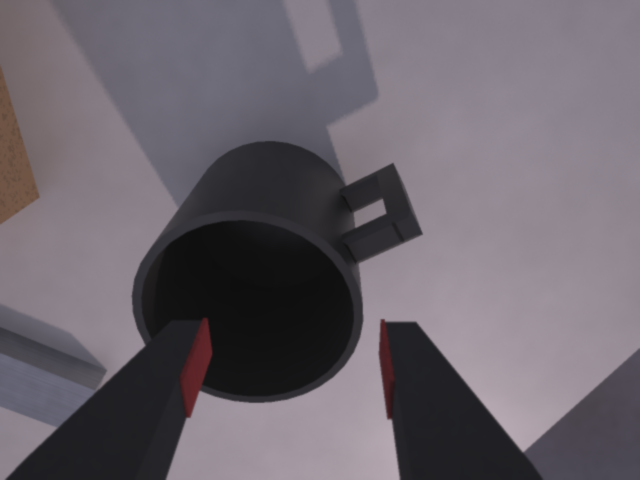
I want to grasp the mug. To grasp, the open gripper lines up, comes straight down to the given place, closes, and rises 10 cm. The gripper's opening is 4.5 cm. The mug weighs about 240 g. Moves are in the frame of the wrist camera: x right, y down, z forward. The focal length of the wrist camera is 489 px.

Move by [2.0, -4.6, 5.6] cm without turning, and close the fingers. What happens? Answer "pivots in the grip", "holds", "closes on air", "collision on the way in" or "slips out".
collision on the way in

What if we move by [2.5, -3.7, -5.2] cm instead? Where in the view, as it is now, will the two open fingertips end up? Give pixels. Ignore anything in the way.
[294, 167] and [578, 166]

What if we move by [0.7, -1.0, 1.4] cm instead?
[243, 293] and [395, 294]

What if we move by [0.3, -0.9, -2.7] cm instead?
[196, 316] and [410, 317]
